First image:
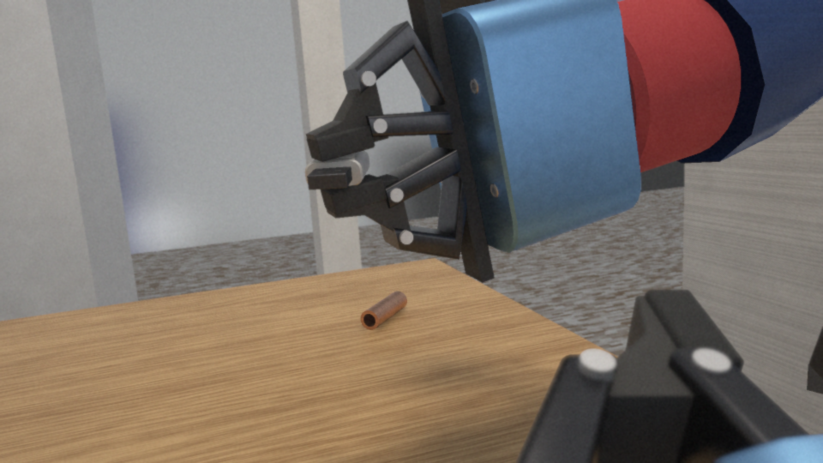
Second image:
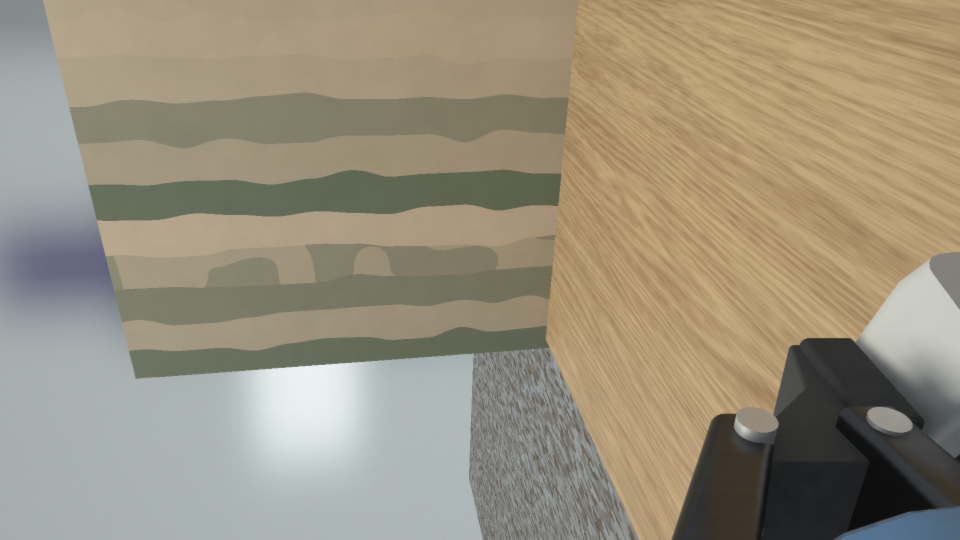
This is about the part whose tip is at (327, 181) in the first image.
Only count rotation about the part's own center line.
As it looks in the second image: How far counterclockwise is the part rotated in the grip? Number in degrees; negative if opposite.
9
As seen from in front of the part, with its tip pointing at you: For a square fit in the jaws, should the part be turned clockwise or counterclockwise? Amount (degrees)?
Counterclockwise, 9°
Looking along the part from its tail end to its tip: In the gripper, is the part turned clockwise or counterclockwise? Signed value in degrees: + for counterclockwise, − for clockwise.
9
